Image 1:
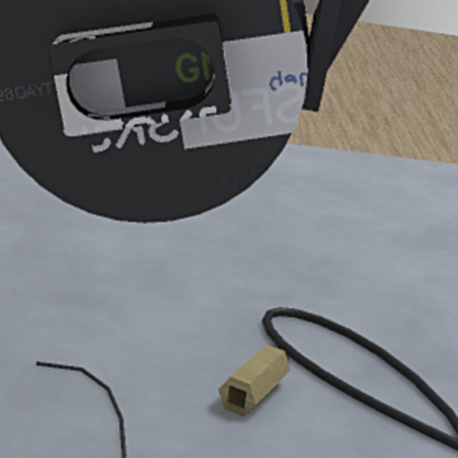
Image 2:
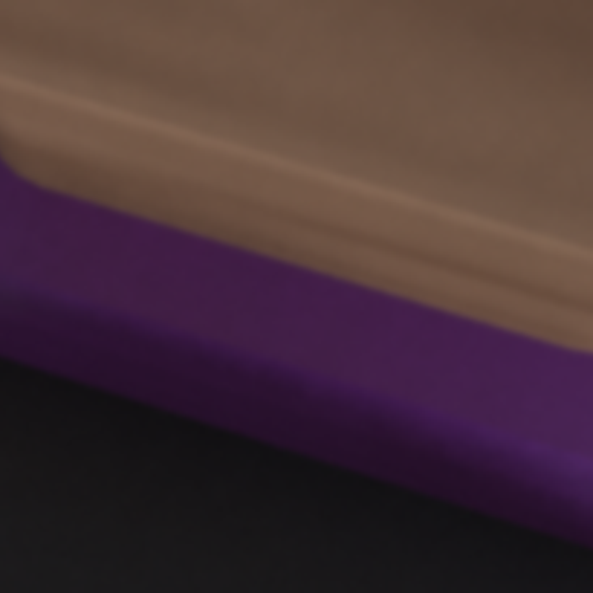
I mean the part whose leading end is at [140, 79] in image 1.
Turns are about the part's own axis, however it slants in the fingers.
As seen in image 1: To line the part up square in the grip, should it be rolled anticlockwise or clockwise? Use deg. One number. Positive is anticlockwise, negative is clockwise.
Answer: -19
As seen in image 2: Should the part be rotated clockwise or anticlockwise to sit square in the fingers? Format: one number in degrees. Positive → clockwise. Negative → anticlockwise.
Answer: -19
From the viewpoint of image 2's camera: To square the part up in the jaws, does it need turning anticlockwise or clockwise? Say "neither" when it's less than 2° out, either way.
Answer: anticlockwise
